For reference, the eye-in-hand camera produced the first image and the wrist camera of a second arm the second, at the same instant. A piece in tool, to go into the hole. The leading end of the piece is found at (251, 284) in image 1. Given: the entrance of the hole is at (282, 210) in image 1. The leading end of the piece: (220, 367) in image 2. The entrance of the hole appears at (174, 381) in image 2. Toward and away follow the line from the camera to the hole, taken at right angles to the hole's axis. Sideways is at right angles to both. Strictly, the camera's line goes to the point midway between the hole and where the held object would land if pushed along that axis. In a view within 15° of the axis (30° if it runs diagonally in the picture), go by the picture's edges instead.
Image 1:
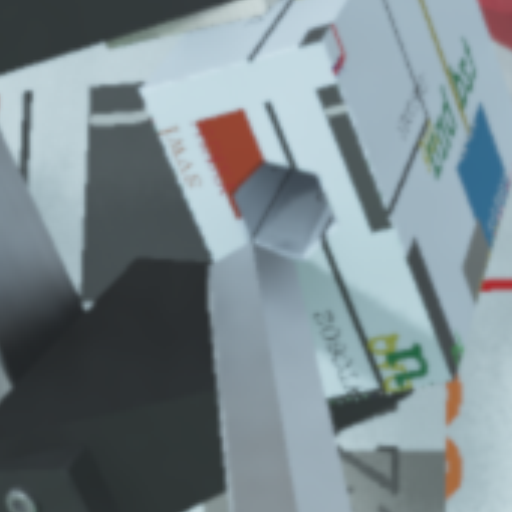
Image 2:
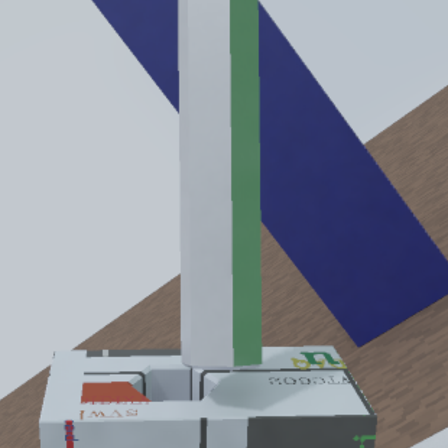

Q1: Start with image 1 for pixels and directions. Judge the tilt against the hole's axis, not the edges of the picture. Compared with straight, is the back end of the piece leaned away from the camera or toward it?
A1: Toward the camera
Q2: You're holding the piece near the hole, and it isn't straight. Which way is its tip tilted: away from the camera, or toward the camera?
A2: away
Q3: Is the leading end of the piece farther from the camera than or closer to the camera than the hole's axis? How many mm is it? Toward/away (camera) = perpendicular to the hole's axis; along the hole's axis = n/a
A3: 7 mm farther
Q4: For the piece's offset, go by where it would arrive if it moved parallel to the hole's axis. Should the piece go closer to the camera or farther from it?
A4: Closer
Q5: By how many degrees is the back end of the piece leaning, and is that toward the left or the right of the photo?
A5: 14.4°, toward the right.
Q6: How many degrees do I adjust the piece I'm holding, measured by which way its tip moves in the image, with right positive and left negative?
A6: 14.4°
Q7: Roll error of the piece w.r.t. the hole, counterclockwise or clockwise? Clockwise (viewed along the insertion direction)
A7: clockwise
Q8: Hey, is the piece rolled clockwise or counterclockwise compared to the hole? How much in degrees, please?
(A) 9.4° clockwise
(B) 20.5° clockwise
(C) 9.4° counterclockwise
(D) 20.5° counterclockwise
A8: B
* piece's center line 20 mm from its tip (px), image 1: (266, 377)
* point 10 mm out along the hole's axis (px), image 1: (256, 259)
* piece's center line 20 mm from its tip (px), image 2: (219, 199)
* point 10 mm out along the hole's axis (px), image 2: (174, 307)
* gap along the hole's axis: 4 mm
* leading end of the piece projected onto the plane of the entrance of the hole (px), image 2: (220, 397)
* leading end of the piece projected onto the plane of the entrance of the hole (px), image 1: (262, 264)
